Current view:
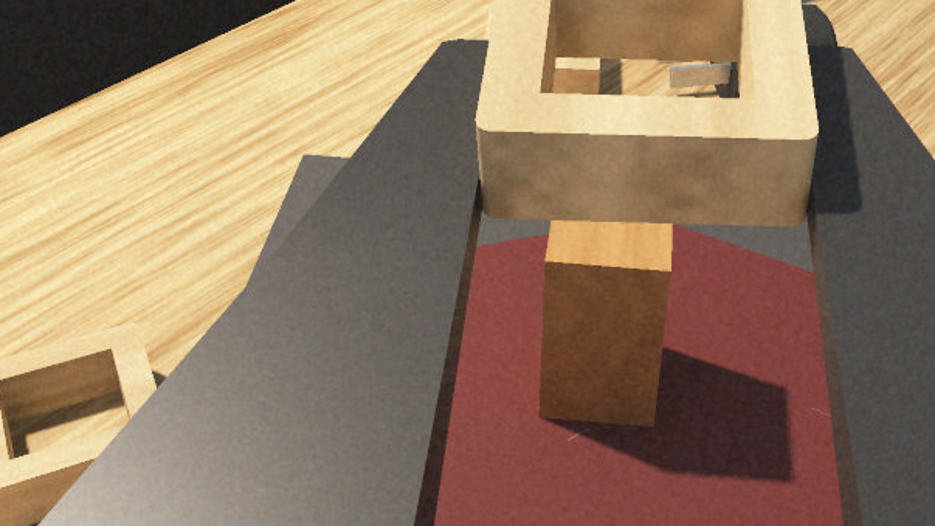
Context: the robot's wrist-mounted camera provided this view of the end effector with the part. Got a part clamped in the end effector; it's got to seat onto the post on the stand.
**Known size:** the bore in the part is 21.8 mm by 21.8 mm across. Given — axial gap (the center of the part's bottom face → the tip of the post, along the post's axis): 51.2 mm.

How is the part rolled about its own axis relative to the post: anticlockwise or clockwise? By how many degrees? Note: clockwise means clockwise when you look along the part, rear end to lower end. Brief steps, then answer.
Across its lower end, its midline runs from [497, 114] to [794, 122]
Matched to the post, that would run from [497, 111] to [794, 125]
So it's rolled about 2° anticlockwise
Answer: Anticlockwise, 2 deg
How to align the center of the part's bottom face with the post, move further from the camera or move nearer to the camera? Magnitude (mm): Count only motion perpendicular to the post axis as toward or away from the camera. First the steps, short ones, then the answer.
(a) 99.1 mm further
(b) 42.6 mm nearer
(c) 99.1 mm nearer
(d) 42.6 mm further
Lower end at [645, 118], post at [611, 225]
Gap along the axis ≈ 51.2 mm
Pushed straight on, it lands at [617, 426]
Its miss has a component of 198.1 px nearer to the camera
Scale that way ≈ 4.65 px/mm
Offset = 198.1 / 4.65 = 42.6 mm
Answer: d
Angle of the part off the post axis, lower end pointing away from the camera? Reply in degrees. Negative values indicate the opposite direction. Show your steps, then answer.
If it were straight, the part would be seen about 55° from end-on
It's seen about 49° from end-on
Its rear end leans 55 - 49 = 6° nearer to the camera, so its lower end points further from the camera
Answer: 6
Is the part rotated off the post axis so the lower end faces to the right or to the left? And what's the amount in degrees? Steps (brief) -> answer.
Lower end at [645, 118]
10 mm back along its center line: [648, 48]
If it were straight, that would be at [652, 43]
The difference has a component of 4.0 px to the left
At about 9.17 px/mm, that's 4.0 / 9.17 = 0.4 mm
Its rear end leans asin(0.4 / 10) = 2° that way, so its lower end points to the right
Answer: Right, 2 deg
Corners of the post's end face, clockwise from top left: [556, 183], [673, 193], [671, 271], [544, 261]
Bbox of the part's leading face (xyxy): [480, 26, 806, 229]
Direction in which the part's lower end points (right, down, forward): [-0.02, 0.76, 0.64]
